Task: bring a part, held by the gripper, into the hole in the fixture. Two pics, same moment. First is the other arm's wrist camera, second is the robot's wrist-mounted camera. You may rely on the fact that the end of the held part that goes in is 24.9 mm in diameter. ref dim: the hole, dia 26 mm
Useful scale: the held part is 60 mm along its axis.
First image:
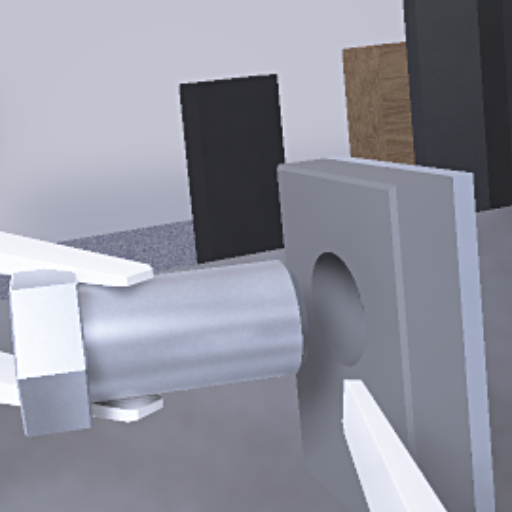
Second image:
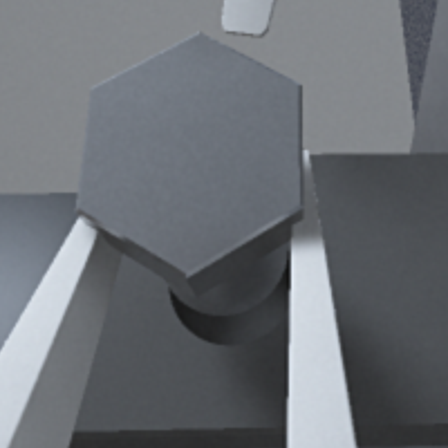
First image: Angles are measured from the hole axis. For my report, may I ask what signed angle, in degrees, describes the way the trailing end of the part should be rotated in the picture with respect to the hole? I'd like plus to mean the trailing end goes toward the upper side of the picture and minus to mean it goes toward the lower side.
-3°
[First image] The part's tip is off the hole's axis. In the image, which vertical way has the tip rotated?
Down
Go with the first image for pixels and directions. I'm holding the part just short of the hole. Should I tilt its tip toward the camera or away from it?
Away from the camera.
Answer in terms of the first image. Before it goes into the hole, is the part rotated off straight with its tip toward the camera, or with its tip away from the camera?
It's rotated with its tip toward the camera.
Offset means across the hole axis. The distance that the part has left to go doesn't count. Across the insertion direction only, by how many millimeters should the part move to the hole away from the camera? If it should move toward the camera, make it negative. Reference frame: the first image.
+1.9 mm
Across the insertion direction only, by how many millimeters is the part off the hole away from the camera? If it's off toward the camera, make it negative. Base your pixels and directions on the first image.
-1.9 mm
